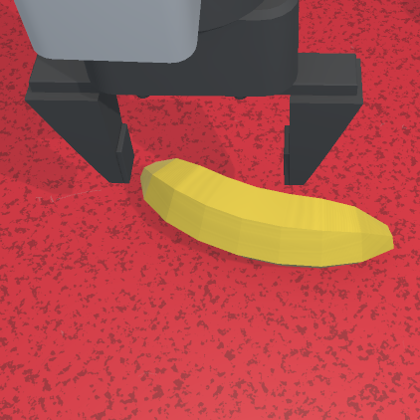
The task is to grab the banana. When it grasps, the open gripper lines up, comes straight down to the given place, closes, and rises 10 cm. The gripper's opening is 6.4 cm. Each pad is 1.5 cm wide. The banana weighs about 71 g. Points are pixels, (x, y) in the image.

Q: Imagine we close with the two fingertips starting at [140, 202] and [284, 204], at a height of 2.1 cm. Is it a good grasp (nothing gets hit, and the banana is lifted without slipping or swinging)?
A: No.
